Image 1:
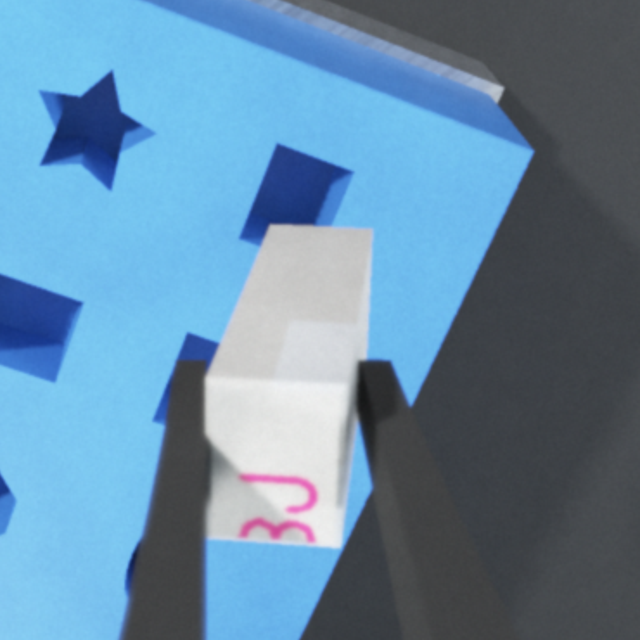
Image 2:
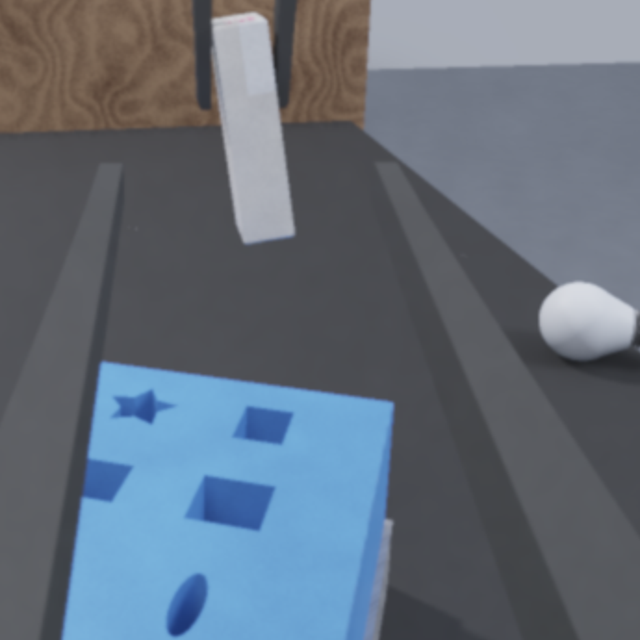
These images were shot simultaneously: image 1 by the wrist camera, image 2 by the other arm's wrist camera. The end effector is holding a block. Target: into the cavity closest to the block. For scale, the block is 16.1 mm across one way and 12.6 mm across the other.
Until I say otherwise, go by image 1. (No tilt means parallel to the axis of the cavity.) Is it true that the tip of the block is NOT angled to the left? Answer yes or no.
yes
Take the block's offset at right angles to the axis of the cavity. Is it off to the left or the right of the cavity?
right
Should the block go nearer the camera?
No
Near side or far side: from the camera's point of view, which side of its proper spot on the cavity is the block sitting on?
Near side
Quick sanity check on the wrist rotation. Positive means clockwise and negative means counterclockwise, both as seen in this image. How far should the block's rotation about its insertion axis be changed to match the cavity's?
21°
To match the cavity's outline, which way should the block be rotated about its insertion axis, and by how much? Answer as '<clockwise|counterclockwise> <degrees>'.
clockwise 21
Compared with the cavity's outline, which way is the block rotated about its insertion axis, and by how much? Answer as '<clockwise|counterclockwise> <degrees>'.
counterclockwise 21
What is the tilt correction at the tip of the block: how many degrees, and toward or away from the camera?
5° toward the camera
